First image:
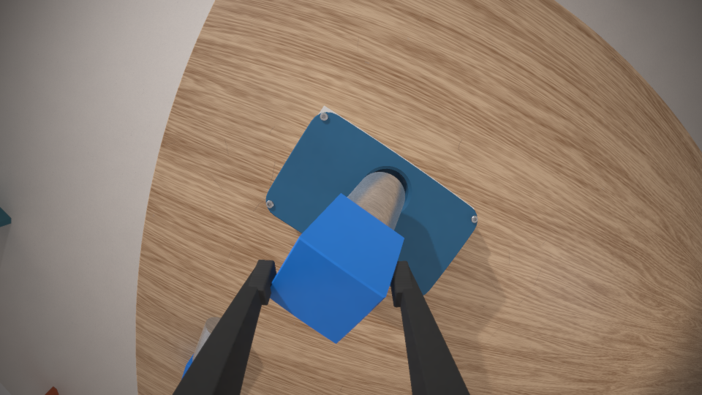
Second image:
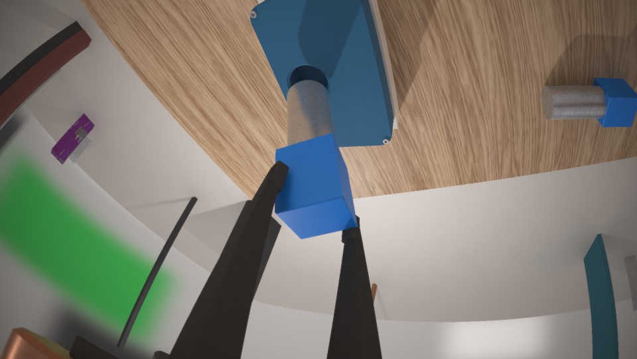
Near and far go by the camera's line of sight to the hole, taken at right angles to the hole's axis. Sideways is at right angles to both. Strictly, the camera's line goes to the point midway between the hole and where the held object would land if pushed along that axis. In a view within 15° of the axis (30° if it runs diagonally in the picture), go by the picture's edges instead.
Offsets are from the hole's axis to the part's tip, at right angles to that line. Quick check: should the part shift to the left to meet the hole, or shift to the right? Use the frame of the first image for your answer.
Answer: It should shift to the right.

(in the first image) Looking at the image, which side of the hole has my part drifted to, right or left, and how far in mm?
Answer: Left, 5 mm

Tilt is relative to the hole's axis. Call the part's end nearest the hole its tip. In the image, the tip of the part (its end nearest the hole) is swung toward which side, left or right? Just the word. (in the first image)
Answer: right

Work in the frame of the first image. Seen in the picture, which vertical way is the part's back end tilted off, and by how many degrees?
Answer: Down, 10.5°

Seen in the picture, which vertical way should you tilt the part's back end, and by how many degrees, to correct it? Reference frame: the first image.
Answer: Up, 10.5°

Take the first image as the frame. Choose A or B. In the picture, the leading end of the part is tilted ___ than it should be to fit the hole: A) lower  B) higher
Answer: B
